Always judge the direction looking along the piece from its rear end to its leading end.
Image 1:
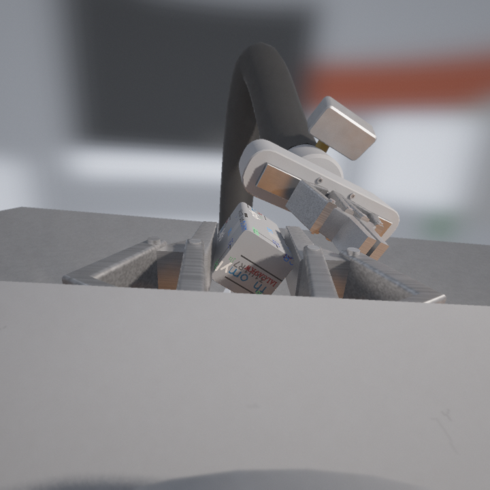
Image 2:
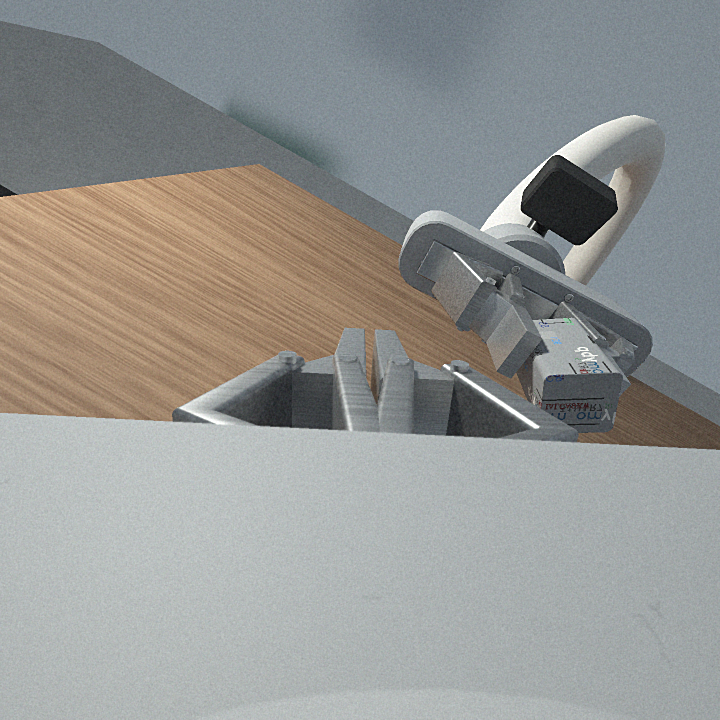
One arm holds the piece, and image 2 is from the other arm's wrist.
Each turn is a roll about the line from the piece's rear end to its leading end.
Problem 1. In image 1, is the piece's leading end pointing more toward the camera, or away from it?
Away
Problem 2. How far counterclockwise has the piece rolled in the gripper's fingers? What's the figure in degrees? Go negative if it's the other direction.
-32
